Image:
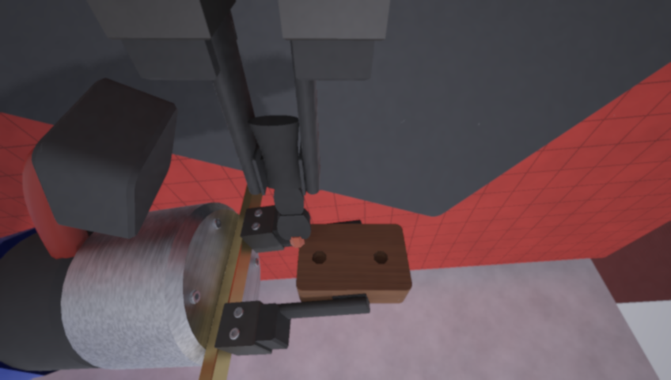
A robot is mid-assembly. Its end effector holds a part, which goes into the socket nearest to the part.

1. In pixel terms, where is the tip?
(297,241)

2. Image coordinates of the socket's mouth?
(319,257)

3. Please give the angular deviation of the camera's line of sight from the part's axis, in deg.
29°

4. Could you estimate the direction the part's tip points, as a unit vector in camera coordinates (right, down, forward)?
[-0.01, 0.63, 0.78]

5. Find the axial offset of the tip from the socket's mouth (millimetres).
10.2 mm

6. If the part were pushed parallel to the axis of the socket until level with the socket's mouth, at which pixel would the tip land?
(300,253)

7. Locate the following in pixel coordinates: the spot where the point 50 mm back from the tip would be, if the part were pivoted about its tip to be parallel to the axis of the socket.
(279,150)

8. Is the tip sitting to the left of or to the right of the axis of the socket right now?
Left

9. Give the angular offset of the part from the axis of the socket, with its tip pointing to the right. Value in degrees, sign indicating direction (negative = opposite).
0

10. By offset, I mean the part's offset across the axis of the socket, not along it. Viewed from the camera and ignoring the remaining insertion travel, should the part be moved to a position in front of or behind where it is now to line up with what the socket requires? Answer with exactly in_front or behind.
in_front

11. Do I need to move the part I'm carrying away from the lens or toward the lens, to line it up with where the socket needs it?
I need to move it toward the lens.
